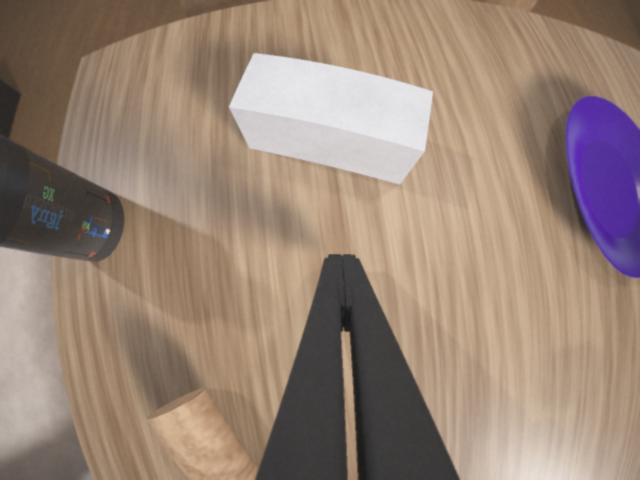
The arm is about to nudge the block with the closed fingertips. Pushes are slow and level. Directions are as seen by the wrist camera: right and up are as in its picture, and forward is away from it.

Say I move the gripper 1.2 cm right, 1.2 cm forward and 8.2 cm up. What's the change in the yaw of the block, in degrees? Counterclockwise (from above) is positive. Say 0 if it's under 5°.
28
